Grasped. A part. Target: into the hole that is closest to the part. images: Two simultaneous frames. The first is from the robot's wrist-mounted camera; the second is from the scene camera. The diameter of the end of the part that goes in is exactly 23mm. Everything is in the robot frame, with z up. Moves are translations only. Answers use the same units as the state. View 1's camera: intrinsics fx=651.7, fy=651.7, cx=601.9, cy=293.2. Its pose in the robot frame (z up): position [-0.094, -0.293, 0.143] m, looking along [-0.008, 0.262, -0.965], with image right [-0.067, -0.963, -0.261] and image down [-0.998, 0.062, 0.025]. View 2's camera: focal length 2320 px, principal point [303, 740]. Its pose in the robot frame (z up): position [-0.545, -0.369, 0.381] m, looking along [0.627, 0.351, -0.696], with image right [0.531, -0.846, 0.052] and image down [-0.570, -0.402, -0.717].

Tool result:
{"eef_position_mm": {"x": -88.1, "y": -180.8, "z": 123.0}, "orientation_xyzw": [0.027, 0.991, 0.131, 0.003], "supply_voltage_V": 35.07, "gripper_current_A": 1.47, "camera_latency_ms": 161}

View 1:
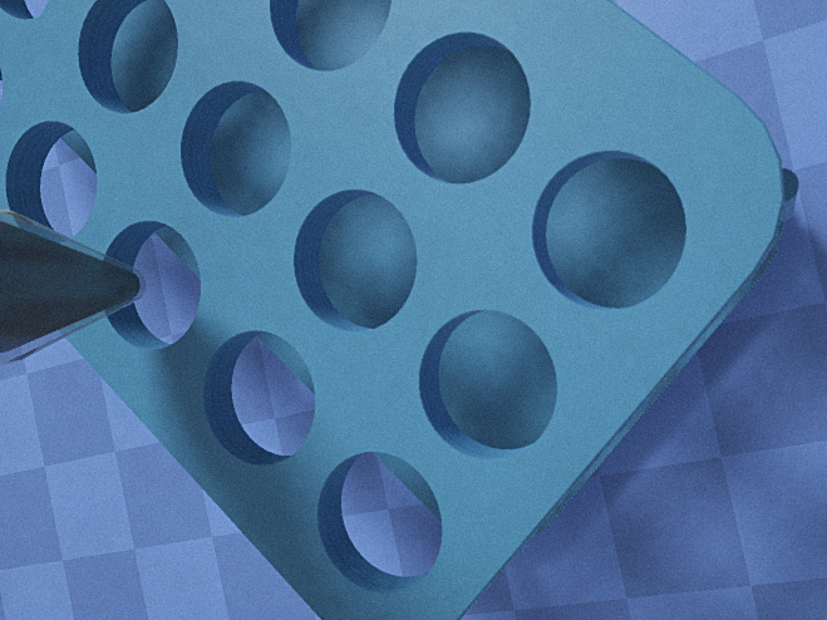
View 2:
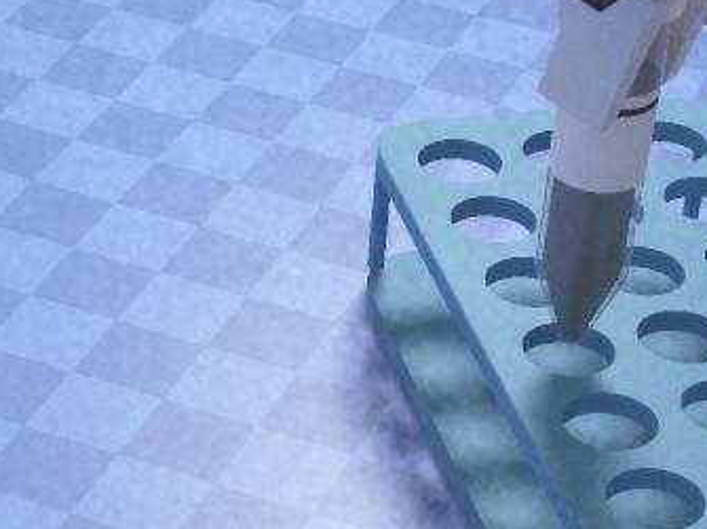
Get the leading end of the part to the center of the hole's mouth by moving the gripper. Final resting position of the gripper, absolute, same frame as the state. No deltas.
{"x": -88.2, "y": -180.9, "z": 120.1}
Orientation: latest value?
[0.027, 0.991, 0.131, 0.003]
